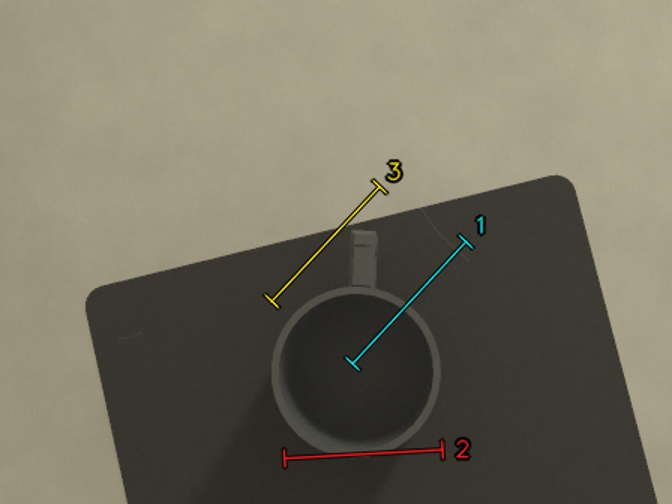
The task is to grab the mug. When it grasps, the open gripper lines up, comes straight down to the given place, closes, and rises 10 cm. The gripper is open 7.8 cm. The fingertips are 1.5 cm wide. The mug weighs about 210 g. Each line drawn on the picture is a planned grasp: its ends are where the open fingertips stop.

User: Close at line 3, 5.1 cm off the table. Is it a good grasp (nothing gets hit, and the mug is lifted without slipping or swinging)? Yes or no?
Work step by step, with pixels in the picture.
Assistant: Open fingertips: (271, 301) and (379, 186)
Way in: clear.
The fingers overlap it by 1.8 cm from their tips.
They only catch its edge, so the first finger pushes it aside.
Answer: No
